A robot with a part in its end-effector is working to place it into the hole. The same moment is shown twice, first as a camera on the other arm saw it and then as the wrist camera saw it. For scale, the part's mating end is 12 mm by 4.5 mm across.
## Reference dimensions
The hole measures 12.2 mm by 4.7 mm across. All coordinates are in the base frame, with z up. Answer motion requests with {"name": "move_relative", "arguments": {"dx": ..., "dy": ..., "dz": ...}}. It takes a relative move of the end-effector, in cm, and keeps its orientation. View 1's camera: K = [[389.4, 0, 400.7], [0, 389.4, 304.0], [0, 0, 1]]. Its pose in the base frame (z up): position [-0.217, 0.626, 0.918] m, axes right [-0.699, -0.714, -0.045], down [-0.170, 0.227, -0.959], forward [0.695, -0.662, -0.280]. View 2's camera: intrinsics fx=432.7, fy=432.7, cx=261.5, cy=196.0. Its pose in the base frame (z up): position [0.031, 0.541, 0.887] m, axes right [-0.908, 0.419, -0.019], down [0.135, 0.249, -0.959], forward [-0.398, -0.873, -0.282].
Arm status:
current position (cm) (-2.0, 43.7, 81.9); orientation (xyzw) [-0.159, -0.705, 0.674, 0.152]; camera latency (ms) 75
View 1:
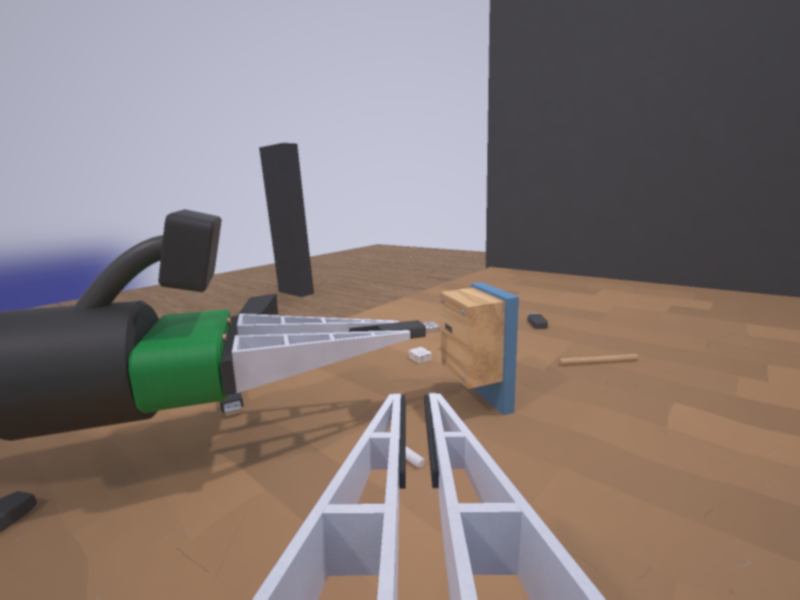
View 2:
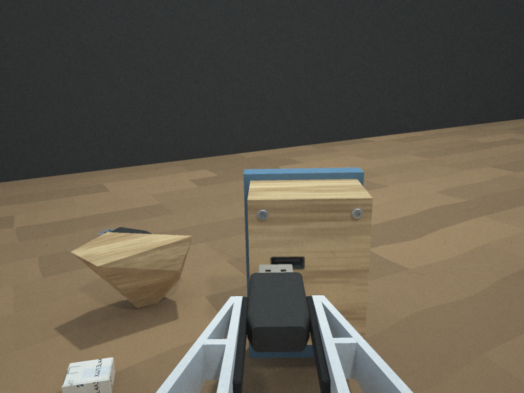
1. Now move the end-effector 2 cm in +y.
{"name": "move_relative", "arguments": {"dx": 0.0, "dy": 2.0, "dz": 0.0}}
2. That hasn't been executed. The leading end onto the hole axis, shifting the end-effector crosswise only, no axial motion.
{"name": "move_relative", "arguments": {"dx": -0.4, "dy": 0.2, "dz": -0.1}}
